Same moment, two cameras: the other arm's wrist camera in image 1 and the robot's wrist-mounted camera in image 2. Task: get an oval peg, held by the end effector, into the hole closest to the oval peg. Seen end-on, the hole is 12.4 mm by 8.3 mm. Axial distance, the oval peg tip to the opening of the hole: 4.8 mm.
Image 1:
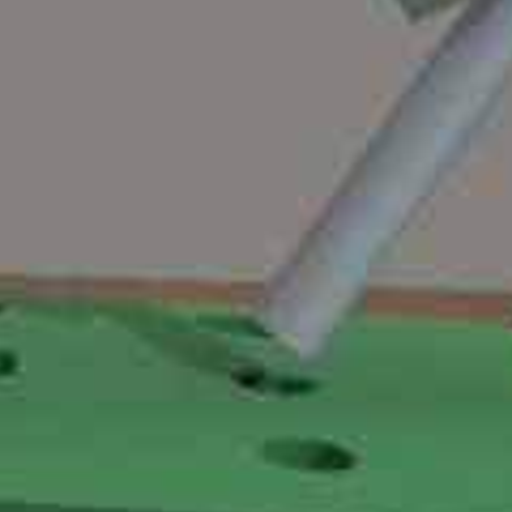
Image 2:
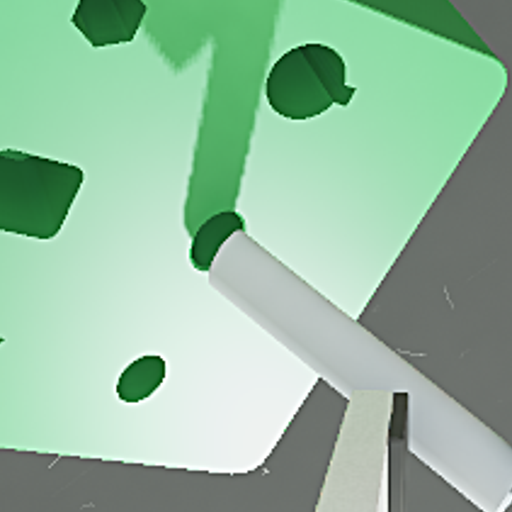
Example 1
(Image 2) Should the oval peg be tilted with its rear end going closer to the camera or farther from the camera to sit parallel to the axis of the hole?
Closer

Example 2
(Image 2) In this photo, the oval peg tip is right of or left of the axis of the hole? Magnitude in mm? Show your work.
Tip at [226, 258], hole at [217, 241]
Gap along the axis ≈ 4.8 mm
Pushed straight in, it lands at [218, 241]
Its miss has a component of 0.7 px right
Scale that way ≈ 5.71 px/mm
Offset = 0.7 / 5.71 = 0.1 mm
Final answer: Right, 0.1 mm

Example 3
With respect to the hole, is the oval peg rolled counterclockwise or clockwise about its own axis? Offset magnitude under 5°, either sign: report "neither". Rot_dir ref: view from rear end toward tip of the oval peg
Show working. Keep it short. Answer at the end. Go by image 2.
Across its tip, its midline runs from [215, 285] to [237, 230]
Matched to the hole, that would run from [212, 286] to [240, 230]
So it's rolled about 8° counterclockwise
Final answer: Counterclockwise

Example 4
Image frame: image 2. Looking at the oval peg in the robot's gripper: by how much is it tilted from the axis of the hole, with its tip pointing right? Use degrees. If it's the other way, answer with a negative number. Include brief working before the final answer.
Tip at [226, 258]
50 mm back along its center line: [447, 438]
If it were straight, that would be at [324, 468]
The difference has a component of 129.8 px right
At about 6.49 px/mm, that's 129.8 / 6.49 = 20.0 mm
Its rear end leans asin(20.0 / 50) = 24° that way, so its tip points left
Final answer: -24
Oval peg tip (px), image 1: [279, 337]
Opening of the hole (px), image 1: [274, 381]
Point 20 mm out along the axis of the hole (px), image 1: [290, 194]
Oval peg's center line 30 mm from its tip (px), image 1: [445, 103]
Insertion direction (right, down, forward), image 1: [-0.07, 0.98, 0.18]
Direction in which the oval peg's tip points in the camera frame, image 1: [-0.57, 0.82, 0.08]
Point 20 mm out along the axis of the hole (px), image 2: [252, 315]
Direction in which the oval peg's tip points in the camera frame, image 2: [-0.74, -0.60, 0.29]
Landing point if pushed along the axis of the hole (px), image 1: [276, 381]

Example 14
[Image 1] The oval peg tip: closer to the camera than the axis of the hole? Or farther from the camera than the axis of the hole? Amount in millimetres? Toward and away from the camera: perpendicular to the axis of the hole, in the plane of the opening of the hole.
Farther, 0.1 mm
